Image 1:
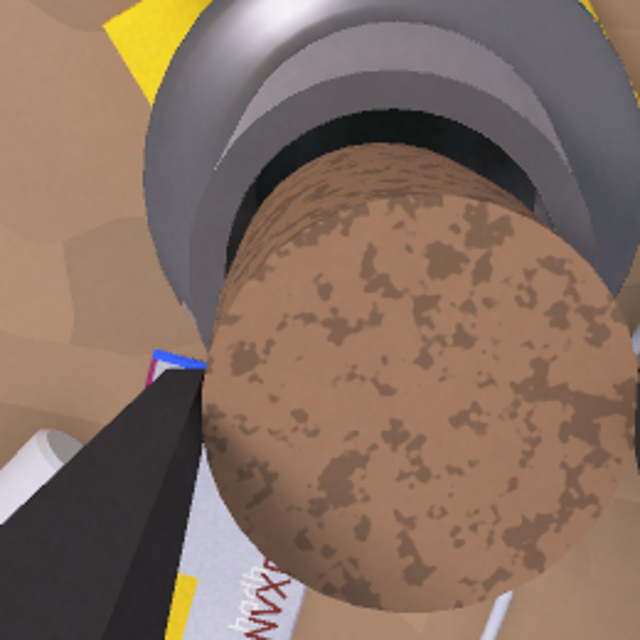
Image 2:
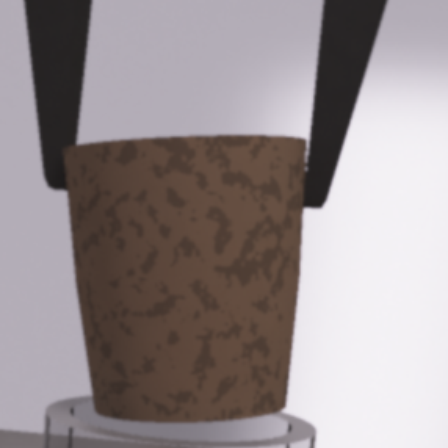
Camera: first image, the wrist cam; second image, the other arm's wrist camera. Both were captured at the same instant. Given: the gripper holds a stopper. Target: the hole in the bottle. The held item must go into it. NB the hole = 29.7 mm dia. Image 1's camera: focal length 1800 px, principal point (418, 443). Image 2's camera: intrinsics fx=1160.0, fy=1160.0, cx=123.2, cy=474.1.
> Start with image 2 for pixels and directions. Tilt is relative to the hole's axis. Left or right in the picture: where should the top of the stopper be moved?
Right

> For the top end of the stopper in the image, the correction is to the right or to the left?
right

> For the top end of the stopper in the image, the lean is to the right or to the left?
left

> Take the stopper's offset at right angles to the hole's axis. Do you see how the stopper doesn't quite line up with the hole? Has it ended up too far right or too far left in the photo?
It's ended up too far right.

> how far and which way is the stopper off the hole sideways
1 mm right
